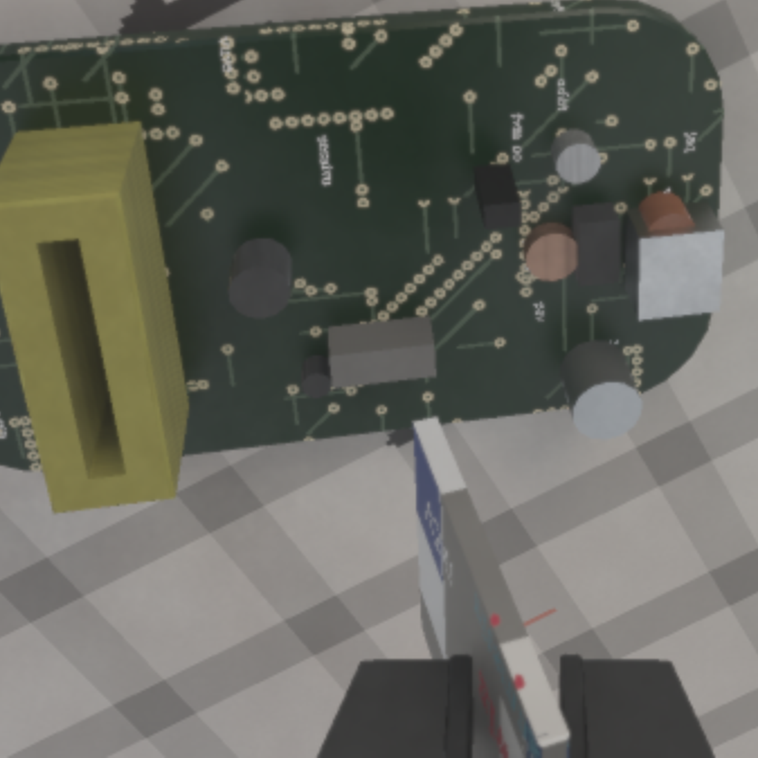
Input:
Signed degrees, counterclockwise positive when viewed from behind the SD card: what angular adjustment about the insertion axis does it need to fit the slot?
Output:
+1.5
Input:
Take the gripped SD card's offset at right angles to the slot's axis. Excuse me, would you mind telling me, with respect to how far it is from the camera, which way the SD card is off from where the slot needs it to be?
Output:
Too far from the camera
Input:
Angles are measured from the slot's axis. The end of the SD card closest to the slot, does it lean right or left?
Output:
It leans left.
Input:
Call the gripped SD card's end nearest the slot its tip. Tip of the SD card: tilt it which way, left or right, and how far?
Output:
10.0° to the right
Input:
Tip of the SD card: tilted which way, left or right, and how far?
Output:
10.0° to the left
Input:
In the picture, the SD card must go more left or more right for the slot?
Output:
More left
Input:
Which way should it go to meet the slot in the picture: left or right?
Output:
Left
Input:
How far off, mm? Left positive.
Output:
-31 mm
